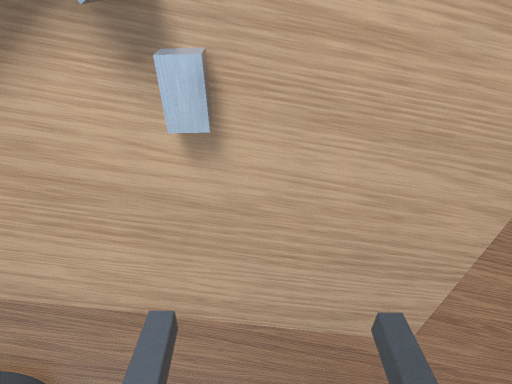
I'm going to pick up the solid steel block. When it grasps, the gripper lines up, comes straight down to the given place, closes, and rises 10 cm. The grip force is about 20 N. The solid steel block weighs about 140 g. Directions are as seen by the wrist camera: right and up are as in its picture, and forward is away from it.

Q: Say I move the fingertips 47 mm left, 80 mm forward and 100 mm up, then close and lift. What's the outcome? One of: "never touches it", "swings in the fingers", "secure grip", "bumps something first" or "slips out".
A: secure grip

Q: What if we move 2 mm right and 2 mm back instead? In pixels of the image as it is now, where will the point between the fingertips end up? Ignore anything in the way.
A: (281, 323)

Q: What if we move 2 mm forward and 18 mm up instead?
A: (275, 267)

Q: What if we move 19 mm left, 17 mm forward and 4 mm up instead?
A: (226, 292)

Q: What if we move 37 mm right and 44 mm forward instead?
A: (346, 283)

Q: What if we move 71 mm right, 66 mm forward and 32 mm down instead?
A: (399, 331)

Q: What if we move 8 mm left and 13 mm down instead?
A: (253, 358)
